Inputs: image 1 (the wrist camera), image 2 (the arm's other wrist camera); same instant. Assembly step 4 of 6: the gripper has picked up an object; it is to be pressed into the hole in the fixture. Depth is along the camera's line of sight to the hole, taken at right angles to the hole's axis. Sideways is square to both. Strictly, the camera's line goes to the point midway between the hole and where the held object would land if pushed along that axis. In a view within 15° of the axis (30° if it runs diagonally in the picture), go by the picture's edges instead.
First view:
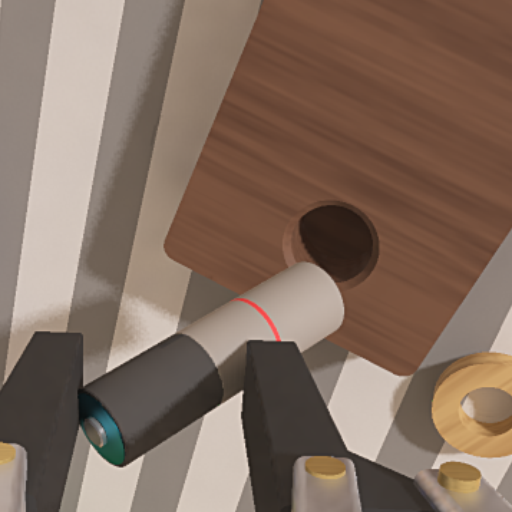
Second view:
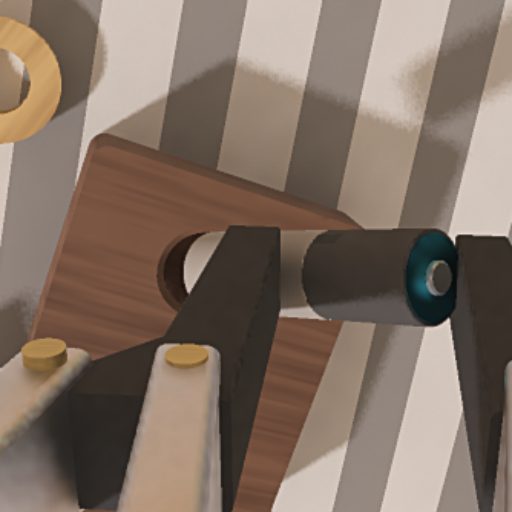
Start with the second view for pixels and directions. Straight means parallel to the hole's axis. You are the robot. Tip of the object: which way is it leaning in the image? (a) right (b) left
b
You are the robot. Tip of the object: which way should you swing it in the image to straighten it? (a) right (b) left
a
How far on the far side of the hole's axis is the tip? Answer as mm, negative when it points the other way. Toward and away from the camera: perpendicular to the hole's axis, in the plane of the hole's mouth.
-4
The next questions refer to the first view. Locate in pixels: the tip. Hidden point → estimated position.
x=315, y=297
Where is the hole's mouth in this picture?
x=330, y=247
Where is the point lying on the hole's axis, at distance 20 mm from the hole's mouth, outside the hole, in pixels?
x=310, y=285
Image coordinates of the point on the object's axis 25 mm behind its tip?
x=215, y=358
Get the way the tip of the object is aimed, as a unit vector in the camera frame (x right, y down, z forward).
[0.77, -0.46, 0.45]
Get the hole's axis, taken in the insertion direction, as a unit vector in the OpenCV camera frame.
[0.33, -0.47, 0.82]
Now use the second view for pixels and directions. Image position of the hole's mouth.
x=205, y=273
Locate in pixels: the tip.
x=214, y=271
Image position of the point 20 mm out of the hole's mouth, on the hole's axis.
x=221, y=305
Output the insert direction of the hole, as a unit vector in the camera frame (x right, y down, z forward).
[-0.28, -0.29, 0.92]
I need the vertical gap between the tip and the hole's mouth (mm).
14
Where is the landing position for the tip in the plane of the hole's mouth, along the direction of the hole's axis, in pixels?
x=204, y=251
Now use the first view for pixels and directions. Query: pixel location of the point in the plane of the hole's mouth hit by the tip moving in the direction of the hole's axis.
x=328, y=269
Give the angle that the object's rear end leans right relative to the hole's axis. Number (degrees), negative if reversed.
-26
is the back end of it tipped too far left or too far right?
left
